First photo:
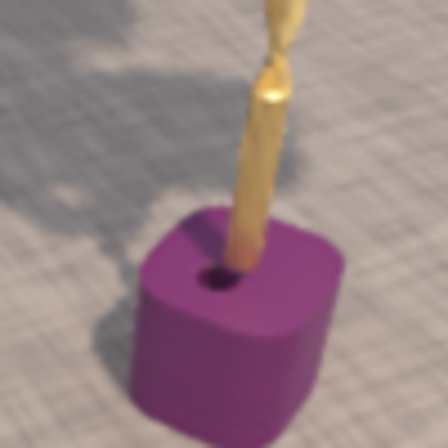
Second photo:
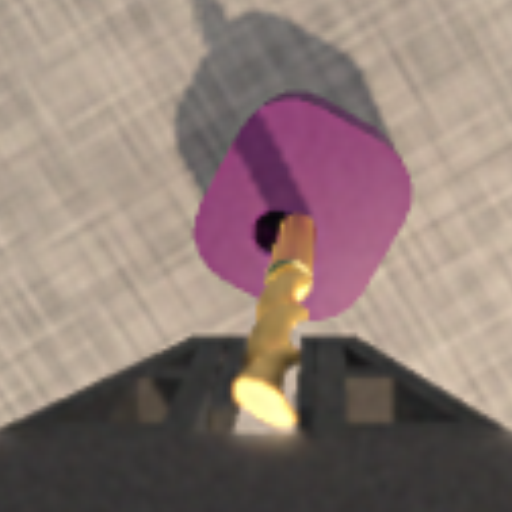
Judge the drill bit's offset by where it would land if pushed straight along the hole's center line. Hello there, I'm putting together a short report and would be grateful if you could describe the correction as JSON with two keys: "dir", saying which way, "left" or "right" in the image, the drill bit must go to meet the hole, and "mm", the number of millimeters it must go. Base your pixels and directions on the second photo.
{"dir": "left", "mm": 5.1}
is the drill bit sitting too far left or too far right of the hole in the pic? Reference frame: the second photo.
too far right
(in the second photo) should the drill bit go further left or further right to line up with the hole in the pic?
further left
